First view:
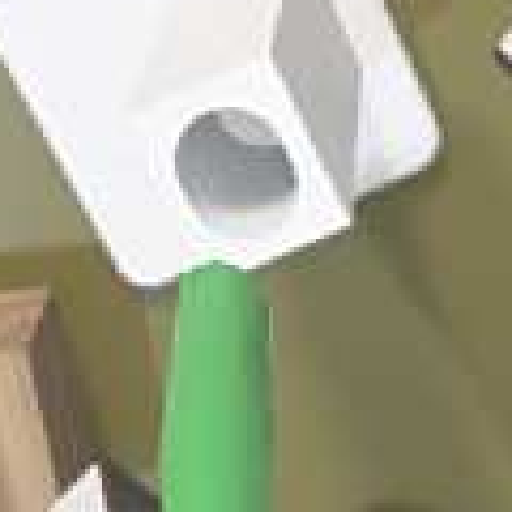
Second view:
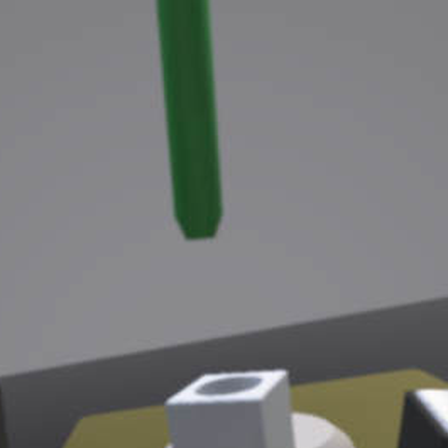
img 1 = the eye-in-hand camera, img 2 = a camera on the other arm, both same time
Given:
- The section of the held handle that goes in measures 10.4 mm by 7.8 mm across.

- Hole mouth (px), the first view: (236, 175)
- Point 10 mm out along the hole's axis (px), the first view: (229, 204)
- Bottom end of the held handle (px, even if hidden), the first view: (225, 295)
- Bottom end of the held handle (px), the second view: (200, 238)
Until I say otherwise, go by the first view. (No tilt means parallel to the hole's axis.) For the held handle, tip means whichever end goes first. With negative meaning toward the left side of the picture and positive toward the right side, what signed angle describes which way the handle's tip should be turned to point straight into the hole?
+3°
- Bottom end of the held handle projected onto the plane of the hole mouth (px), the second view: (221, 389)
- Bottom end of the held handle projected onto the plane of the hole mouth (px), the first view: (246, 203)
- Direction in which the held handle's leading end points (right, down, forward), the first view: [-0.06, -0.52, 0.85]
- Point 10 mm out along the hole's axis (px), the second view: (222, 334)
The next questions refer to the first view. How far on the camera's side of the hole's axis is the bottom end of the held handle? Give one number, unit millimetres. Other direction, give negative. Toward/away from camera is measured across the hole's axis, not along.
-2.9
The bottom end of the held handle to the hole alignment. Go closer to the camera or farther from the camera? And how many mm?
2.9 mm closer
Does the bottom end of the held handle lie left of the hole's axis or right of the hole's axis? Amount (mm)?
1.7 mm right
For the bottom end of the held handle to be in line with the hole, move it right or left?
Left
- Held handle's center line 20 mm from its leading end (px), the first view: (222, 372)
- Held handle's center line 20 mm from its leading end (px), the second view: (191, 116)
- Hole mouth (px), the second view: (228, 385)
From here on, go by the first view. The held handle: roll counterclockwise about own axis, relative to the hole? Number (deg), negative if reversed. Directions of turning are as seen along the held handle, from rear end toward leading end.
3
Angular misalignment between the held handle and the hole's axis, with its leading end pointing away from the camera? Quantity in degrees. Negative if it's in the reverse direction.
2
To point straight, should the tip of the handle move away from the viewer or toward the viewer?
toward
